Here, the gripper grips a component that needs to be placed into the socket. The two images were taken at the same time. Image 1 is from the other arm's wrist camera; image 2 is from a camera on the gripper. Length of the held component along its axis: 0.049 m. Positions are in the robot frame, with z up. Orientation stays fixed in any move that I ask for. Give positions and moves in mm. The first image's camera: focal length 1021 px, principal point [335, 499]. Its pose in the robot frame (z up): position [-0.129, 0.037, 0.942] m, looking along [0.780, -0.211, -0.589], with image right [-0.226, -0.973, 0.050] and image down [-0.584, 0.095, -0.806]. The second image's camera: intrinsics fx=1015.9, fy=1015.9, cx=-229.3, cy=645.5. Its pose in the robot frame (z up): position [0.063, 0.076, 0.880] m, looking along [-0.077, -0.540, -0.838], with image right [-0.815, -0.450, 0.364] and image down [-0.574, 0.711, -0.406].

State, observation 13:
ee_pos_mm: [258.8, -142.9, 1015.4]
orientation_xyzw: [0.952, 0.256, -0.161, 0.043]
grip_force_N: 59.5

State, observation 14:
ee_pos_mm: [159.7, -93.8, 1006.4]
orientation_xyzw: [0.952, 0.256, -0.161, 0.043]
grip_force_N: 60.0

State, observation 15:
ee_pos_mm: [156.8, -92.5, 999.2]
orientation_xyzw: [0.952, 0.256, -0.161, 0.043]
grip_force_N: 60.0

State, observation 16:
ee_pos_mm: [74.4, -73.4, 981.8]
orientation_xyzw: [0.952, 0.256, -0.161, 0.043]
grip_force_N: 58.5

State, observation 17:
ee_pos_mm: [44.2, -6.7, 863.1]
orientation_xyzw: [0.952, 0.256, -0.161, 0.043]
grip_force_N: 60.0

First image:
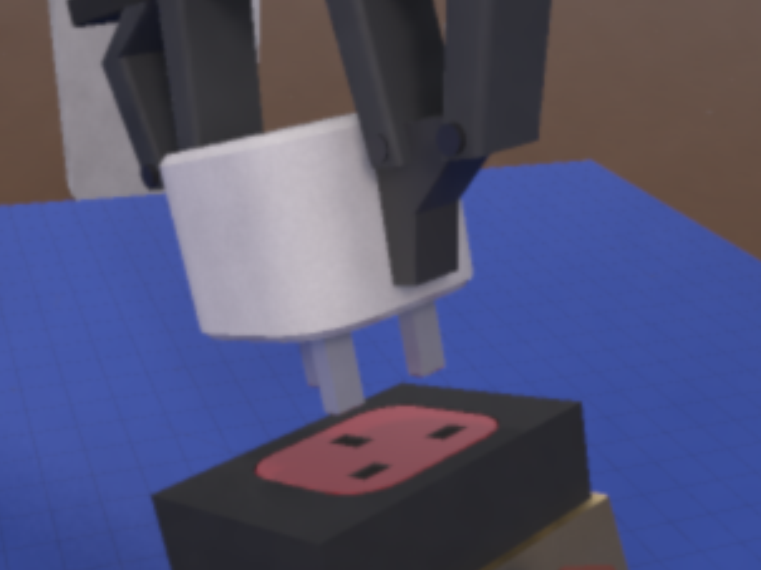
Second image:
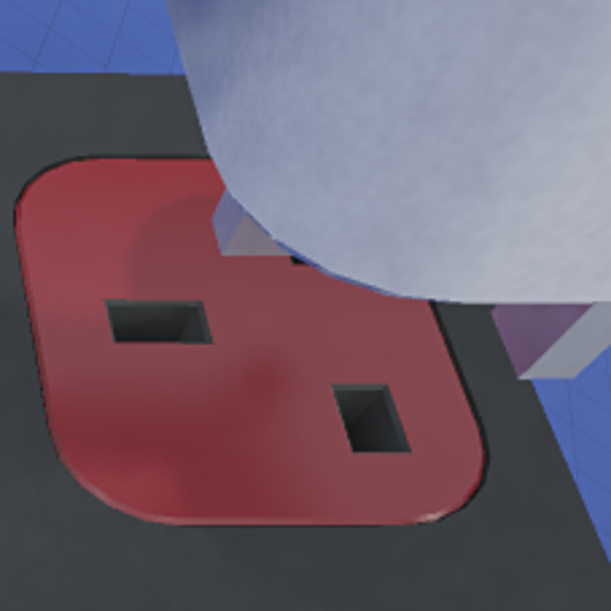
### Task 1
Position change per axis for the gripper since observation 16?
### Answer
[-30.2, 66.7, -118.7]
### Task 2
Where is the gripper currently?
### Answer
[44.2, -6.7, 863.1]
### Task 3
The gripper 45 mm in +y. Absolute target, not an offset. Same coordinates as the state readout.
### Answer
[44.2, 38.3, 863.1]
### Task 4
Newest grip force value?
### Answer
60.0 N
